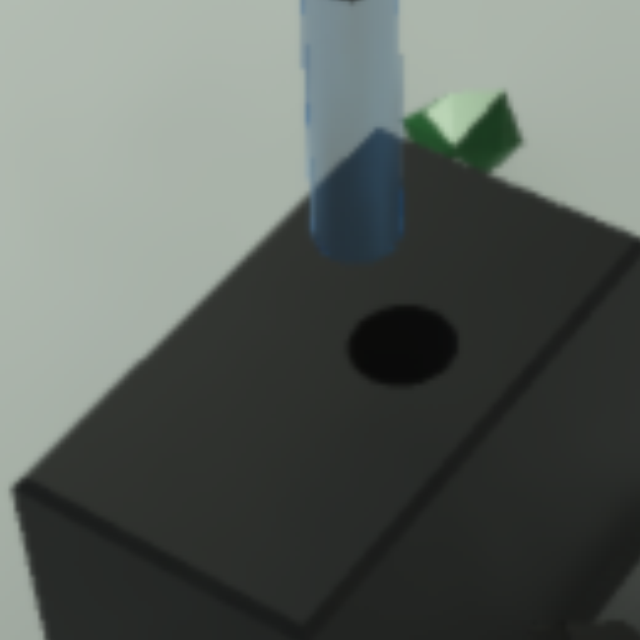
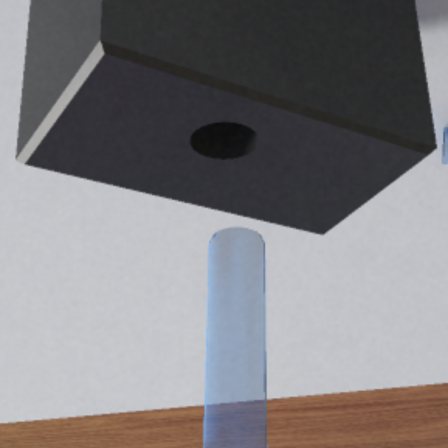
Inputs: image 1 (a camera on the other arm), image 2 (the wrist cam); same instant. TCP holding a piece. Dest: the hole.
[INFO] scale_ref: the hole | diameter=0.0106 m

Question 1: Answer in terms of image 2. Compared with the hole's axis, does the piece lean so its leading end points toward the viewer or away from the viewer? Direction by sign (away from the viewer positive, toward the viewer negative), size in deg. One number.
3

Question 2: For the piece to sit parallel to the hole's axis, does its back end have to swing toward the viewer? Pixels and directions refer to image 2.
no

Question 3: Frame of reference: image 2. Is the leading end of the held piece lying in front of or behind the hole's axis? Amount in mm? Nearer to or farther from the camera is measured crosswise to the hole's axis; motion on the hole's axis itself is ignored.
3 mm behind

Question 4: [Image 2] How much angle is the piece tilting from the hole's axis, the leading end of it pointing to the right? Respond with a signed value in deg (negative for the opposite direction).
2

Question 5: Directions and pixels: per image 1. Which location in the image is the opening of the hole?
[402, 345]

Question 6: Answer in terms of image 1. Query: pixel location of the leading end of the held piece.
[357, 236]

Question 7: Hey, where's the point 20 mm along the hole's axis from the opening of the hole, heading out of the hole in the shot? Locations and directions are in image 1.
[389, 190]

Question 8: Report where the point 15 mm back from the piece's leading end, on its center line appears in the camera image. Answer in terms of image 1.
[353, 109]

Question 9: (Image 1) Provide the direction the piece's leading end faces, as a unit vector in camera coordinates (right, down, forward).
[0.00, 0.81, 0.59]

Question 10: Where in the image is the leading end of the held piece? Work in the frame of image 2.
[237, 239]

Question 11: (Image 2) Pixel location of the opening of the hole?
[224, 141]

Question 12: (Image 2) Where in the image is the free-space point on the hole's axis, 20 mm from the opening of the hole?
[227, 257]

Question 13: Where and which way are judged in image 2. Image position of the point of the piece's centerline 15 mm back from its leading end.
[236, 331]

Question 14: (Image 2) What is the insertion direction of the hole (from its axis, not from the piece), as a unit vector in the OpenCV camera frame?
[-0.09, -0.87, 0.48]

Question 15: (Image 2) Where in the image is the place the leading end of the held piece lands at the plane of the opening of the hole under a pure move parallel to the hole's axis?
[234, 151]

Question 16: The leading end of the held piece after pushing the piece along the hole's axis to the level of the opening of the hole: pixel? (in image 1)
[369, 355]

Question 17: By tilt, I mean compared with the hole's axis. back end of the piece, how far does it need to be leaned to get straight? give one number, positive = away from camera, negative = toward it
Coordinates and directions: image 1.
-2°

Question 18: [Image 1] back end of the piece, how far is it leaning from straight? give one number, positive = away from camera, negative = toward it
+2°
